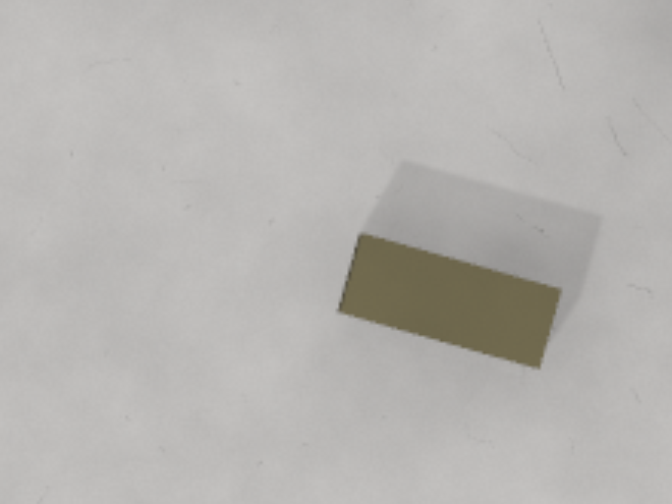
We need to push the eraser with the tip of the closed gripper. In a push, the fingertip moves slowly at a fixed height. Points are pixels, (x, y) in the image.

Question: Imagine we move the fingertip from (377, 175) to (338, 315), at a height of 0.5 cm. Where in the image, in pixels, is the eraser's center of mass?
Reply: (448, 300)

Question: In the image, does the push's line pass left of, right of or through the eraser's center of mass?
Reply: Left of it

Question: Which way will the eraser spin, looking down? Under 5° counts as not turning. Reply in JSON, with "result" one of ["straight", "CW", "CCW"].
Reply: {"result": "CCW"}
